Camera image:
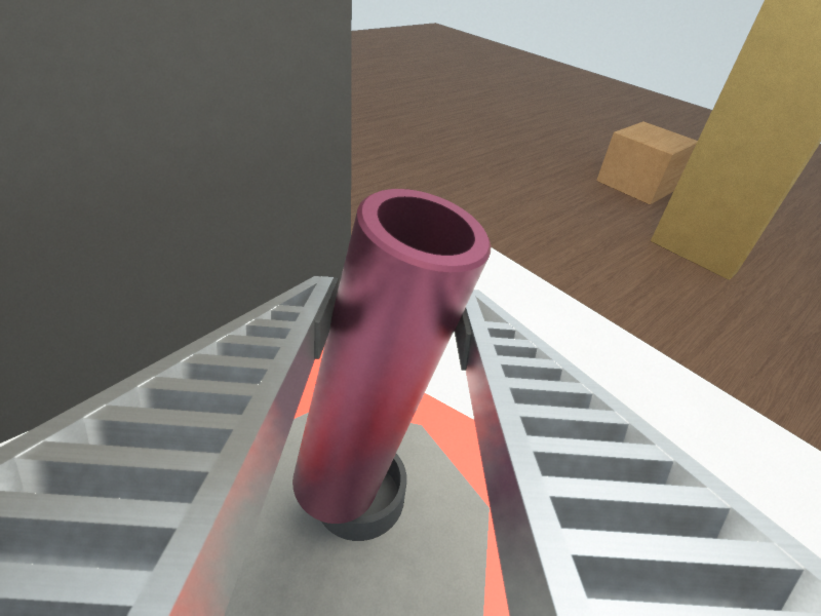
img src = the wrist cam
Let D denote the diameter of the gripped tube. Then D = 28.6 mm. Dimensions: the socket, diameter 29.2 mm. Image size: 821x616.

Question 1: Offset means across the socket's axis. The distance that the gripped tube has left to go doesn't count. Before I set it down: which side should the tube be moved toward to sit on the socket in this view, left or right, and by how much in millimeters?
Right, 9 millimeters
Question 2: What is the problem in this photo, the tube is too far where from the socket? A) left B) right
A
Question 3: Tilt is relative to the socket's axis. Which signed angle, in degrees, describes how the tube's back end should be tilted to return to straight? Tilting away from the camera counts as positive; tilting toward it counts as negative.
+2°
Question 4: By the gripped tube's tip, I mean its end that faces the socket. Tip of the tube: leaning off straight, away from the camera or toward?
Away
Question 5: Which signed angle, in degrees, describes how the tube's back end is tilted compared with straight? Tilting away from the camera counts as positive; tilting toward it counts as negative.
-2°
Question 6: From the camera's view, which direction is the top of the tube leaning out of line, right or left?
Right
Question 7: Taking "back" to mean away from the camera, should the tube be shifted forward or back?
back
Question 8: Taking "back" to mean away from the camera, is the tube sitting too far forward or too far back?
too far forward
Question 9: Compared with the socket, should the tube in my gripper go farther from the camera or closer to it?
It should go farther from the camera.
